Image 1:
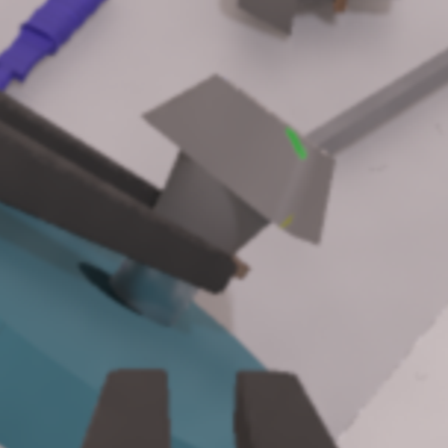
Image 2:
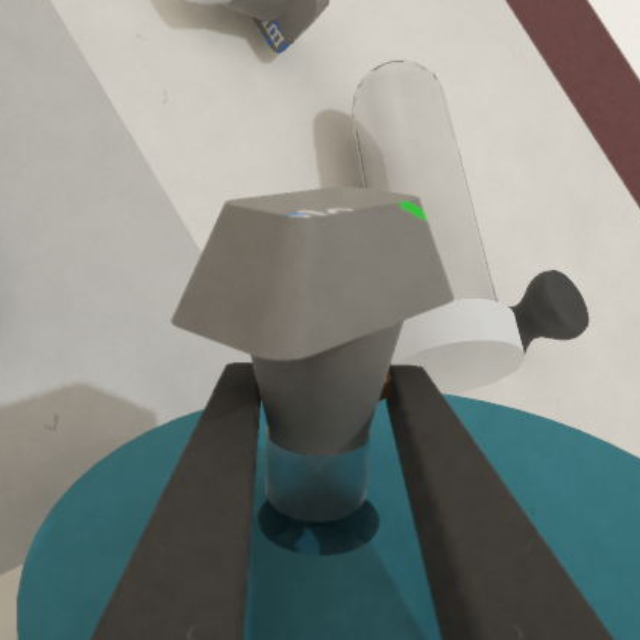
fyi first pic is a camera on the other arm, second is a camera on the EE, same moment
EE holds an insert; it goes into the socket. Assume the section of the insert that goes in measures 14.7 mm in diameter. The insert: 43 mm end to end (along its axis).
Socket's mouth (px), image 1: (115, 289)
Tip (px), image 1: (141, 303)
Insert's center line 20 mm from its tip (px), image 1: (203, 217)
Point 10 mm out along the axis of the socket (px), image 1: (146, 246)
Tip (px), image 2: (315, 493)
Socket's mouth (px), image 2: (318, 517)
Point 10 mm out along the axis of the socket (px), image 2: (321, 452)
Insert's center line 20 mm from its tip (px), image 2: (320, 365)
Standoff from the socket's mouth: 0.2 mm
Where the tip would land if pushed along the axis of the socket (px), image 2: (315, 494)
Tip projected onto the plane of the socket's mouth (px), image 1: (140, 304)

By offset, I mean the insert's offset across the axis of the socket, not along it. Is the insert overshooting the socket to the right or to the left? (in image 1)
right

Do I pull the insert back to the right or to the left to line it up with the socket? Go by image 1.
left

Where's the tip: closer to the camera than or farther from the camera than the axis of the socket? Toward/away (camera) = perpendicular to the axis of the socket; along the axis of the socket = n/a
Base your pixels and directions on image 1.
Farther
